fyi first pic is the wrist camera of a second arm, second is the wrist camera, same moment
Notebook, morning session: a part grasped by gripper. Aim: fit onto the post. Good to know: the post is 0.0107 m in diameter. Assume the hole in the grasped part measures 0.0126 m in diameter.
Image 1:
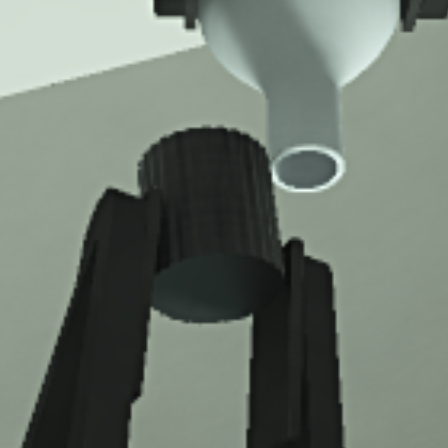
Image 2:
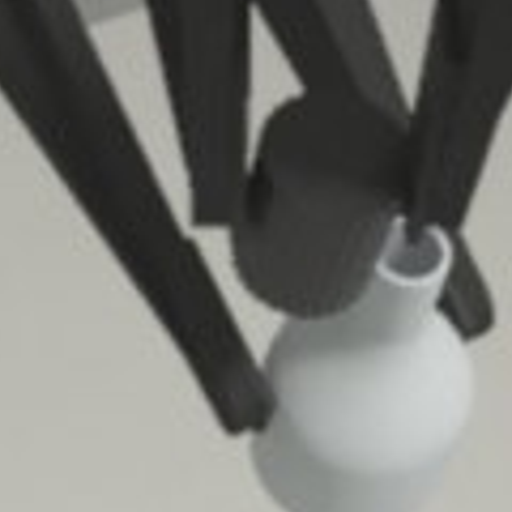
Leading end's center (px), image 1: (203, 168)
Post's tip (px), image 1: (306, 170)
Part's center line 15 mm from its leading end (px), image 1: (213, 262)
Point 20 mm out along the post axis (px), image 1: (312, 291)
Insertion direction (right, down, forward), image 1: [0.00, -0.87, 0.50]
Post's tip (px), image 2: (409, 250)
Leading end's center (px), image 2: (301, 258)
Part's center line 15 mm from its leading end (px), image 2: (329, 177)
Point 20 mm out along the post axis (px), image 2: (443, 142)
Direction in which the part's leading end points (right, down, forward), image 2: [-0.15, 0.39, 0.91]
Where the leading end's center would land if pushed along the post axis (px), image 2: (298, 269)
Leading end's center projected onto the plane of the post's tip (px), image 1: (203, 155)
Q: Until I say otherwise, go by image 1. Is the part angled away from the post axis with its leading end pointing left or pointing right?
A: Left
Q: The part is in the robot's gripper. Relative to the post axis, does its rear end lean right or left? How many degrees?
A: Right, 5 deg
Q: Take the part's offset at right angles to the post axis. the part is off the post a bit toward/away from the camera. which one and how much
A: toward, 3.9 mm
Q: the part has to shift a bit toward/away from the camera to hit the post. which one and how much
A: away, 3.9 mm
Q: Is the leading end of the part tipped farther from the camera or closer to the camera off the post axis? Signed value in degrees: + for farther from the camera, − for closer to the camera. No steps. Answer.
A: -2
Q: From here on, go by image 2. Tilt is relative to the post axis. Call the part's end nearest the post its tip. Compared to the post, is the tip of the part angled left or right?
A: Left.
